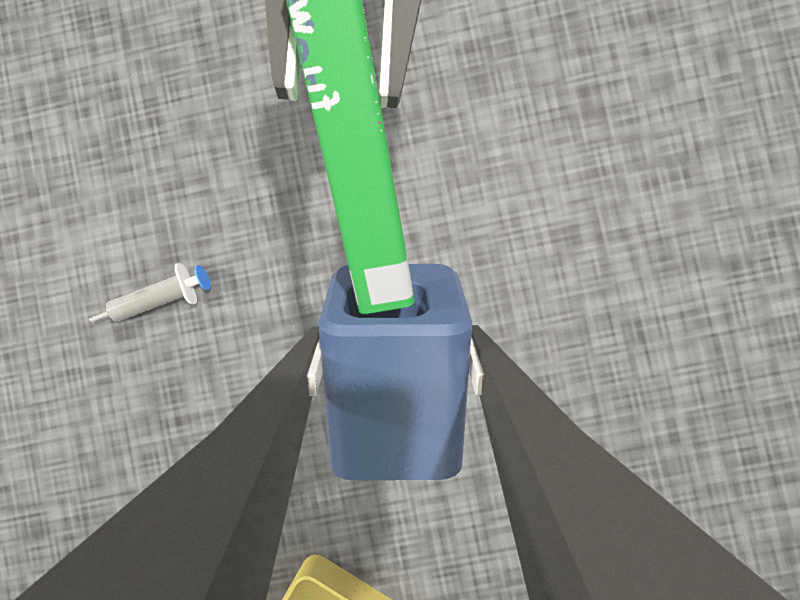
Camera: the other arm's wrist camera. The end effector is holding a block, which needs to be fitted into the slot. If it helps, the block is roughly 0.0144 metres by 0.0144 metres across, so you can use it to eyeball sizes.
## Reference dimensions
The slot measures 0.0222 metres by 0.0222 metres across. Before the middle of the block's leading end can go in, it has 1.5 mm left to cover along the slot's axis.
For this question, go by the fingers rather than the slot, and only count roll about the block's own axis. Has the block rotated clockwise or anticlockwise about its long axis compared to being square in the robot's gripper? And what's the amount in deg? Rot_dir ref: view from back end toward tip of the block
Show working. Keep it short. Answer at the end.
Across its tip, its midline runs from (359, 302) to (413, 293)
Square in the fingers, that would run from (359, 302) to (413, 293)
So it's rolled about 0°
Final answer: 0 deg
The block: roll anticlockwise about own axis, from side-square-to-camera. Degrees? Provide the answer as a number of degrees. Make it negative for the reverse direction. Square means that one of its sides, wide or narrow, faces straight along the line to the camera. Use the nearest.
-5
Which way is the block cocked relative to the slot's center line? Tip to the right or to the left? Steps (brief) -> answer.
Tip at (386, 298)
50 mm back along its center line: (345, 97)
If it were straight, that would be at (383, 93)
The difference has a component of 37.7 px to the left
At about 4.55 px/mm, that's 37.7 / 4.55 = 8.3 mm
Its back end leans asin(8.3 / 50) = 10° that way, so its tip points to the right
Final answer: right
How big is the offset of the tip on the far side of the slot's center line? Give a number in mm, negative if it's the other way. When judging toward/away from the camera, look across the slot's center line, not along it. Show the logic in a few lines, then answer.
Tip at (386, 298), slot at (386, 297)
Gap along the axis ≈ 1.5 mm
Pushed straight in, it lands at (386, 303)
Its miss has a component of 5.3 px nearer to the camera
Scale that way ≈ 1.64 px/mm
Offset = 5.3 / 1.64 = 3.2 mm
Final answer: -3.2
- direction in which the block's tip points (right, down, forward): [0.17, 0.88, 0.44]
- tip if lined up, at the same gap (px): (386, 292)
